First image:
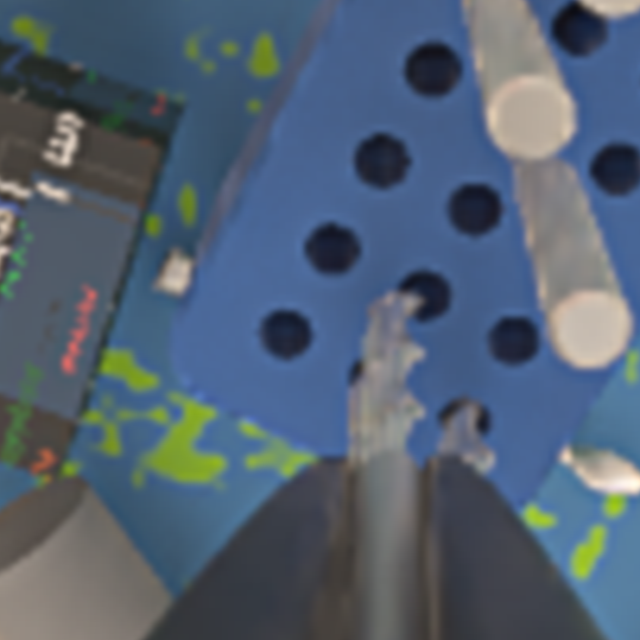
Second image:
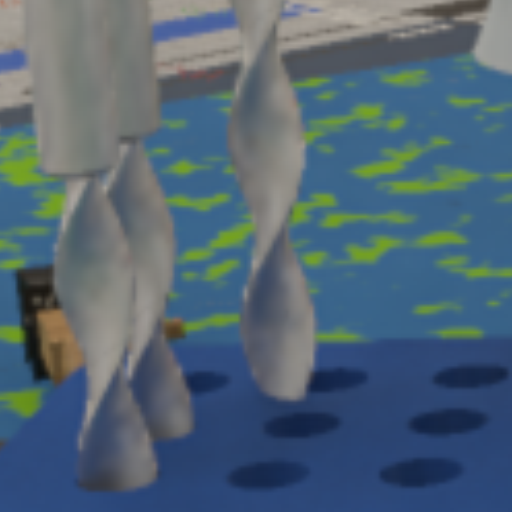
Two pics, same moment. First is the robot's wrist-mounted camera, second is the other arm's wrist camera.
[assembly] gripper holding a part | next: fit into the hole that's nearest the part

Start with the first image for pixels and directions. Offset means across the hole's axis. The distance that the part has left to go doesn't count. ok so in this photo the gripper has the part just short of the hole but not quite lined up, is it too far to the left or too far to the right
too far to the left

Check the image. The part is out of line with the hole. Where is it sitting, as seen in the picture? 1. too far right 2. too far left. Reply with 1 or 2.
2

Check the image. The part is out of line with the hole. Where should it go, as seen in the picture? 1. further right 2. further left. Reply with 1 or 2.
1

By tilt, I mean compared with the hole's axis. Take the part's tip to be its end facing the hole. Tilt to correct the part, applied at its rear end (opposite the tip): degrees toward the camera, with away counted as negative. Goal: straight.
-2°
